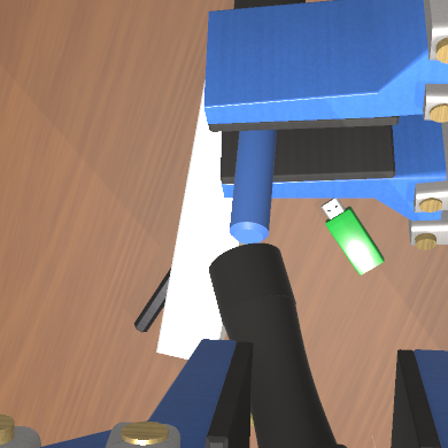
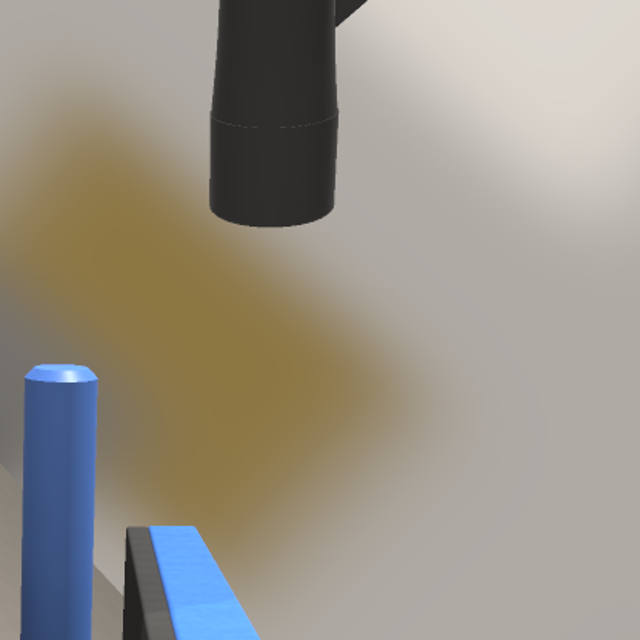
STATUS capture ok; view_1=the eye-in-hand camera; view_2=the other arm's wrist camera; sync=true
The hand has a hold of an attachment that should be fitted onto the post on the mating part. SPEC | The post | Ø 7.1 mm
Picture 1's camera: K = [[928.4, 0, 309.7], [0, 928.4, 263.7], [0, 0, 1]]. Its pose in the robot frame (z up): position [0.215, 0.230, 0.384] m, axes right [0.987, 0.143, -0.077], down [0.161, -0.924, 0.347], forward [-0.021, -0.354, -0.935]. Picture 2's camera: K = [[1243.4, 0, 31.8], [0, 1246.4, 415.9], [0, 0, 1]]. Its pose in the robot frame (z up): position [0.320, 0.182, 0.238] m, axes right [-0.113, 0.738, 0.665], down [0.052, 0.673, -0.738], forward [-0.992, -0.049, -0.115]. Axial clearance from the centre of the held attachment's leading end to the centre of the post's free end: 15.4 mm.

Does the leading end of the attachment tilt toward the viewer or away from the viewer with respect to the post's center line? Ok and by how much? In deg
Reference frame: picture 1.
Toward, 2 deg
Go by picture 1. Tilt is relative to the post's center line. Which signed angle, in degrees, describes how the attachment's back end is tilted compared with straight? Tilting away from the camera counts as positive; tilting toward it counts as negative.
+2°
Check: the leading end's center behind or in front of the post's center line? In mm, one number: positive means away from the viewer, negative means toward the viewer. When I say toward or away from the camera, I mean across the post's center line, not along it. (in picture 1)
-19.1
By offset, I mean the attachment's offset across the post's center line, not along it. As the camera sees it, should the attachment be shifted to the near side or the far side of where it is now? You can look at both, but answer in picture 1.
the far side
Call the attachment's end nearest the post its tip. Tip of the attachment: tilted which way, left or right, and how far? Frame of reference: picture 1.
19° to the left
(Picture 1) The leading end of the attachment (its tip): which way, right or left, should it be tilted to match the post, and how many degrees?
Right, 19°
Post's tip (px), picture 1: [248, 236]
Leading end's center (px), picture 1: [244, 260]
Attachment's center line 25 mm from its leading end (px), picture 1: [288, 415]
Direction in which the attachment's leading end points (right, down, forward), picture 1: [-0.27, -0.87, 0.41]
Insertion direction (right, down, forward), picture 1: [0.05, -0.87, 0.48]
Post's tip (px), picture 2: [61, 367]
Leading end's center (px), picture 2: [271, 208]
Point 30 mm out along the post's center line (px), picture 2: [68, 43]
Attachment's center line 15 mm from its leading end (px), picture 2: [275, 40]
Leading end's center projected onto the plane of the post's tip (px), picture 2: [263, 374]
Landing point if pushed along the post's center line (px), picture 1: [252, 176]
